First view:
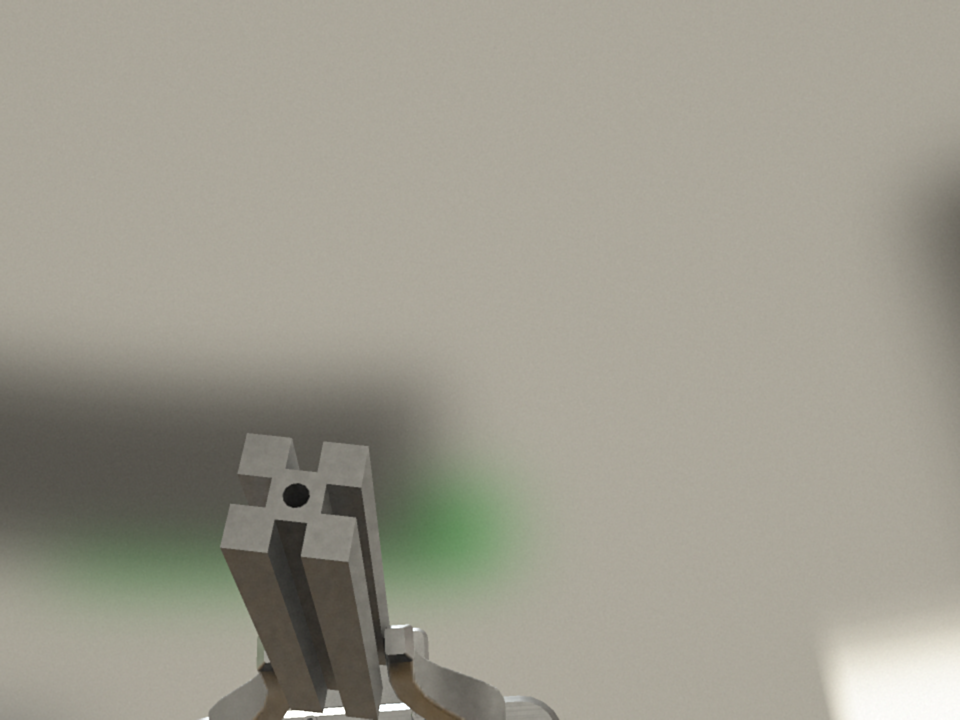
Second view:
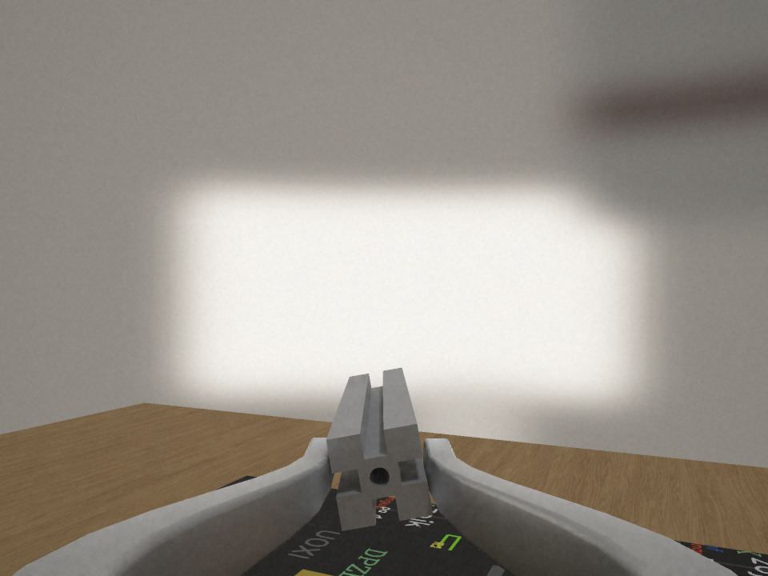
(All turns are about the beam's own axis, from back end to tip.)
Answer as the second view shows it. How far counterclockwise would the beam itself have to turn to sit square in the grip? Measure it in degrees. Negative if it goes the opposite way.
-10

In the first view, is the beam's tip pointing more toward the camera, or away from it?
Toward

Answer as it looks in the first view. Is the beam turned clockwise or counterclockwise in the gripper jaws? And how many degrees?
Clockwise, 10°
